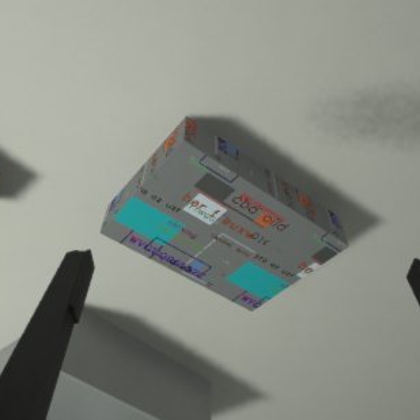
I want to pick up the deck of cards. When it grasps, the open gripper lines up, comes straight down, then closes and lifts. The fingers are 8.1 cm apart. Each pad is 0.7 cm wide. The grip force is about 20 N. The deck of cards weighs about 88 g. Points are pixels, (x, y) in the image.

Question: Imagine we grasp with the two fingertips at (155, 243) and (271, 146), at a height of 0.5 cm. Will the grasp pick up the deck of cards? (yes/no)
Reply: yes
